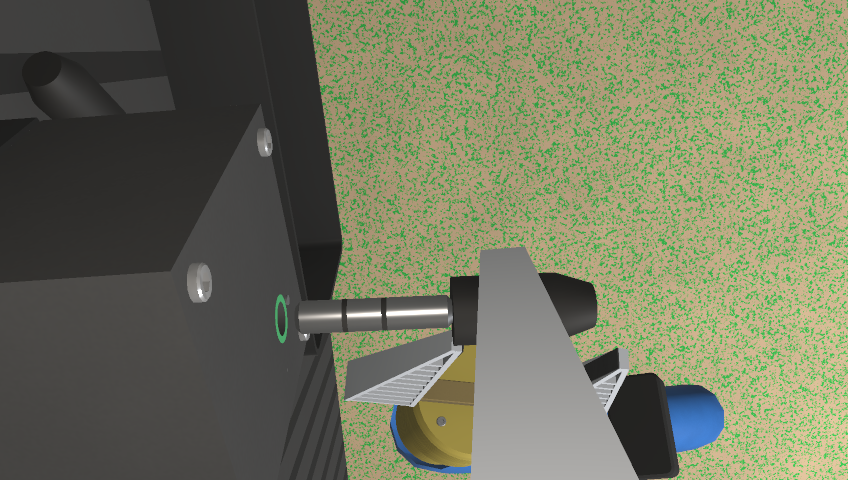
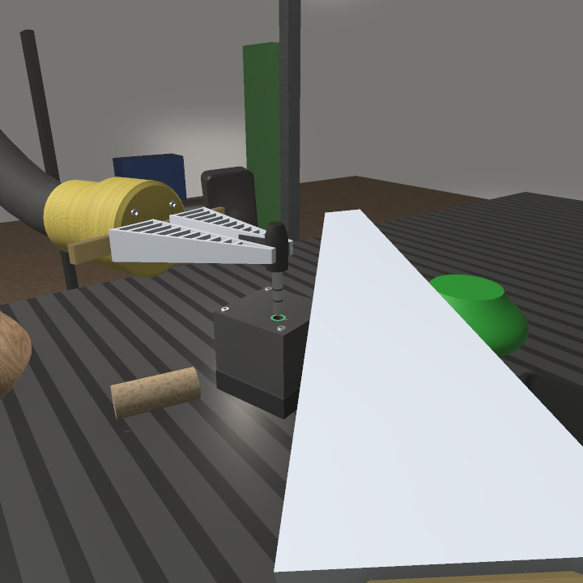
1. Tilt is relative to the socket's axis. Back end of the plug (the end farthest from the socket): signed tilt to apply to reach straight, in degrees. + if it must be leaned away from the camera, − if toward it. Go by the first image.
-3°
